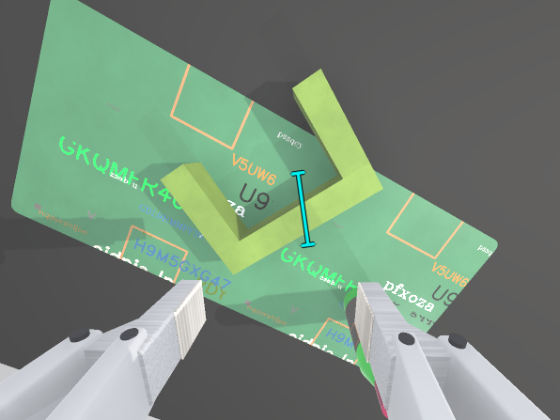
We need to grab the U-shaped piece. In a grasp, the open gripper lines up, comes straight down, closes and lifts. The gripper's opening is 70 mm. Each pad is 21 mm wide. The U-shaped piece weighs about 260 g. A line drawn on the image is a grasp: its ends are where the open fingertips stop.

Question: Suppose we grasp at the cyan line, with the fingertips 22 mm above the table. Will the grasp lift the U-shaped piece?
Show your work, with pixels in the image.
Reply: Open fingertips: (298, 173) and (308, 244)
Way in: clear.
The fingers overlap it by 13 mm from their tips.
Width at the pads: 36 mm
Once gripped, the pads press on it head-on.
Weight: about 260 g
Center of mass: (282, 194), 28 mm horizontally from the middle of where it's gripped
The pads can hold that.
Answer: Yes
